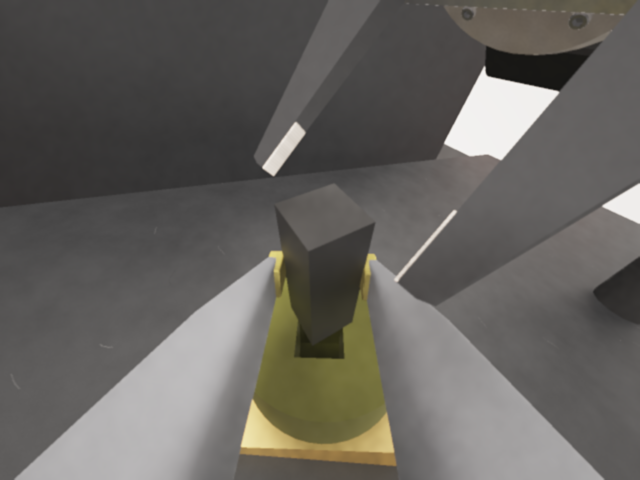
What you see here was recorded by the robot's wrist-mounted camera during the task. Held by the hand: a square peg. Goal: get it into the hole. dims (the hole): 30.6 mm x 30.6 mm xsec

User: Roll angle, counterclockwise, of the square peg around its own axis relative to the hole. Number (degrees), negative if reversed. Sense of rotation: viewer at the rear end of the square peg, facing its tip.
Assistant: 32
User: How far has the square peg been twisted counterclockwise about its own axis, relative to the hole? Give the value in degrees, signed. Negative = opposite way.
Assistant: 32
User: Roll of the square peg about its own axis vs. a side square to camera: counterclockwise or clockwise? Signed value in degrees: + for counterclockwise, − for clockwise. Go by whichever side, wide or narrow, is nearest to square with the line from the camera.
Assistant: 32
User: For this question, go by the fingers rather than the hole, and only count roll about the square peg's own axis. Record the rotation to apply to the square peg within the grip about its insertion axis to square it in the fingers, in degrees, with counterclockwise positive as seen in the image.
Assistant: -32°
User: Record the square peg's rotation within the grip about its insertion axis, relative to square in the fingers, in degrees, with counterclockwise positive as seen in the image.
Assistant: +32°
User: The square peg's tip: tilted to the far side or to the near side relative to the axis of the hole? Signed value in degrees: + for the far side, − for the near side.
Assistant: 8
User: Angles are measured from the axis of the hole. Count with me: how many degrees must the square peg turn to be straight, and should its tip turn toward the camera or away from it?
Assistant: 8 degrees, toward the camera.
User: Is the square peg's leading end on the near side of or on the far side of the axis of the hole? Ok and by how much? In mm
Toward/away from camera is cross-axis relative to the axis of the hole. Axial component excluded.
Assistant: Far side, 6 mm
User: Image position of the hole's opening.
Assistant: [319, 334]
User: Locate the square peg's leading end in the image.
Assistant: [320, 314]
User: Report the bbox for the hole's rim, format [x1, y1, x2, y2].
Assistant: [293, 313, 344, 359]
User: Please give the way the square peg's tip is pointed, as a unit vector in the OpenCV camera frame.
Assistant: [-0.01, 0.68, 0.73]
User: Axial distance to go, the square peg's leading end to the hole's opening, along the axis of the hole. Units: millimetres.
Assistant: 13 mm
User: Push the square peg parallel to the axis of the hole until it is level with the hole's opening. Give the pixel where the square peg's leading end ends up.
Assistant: [320, 325]
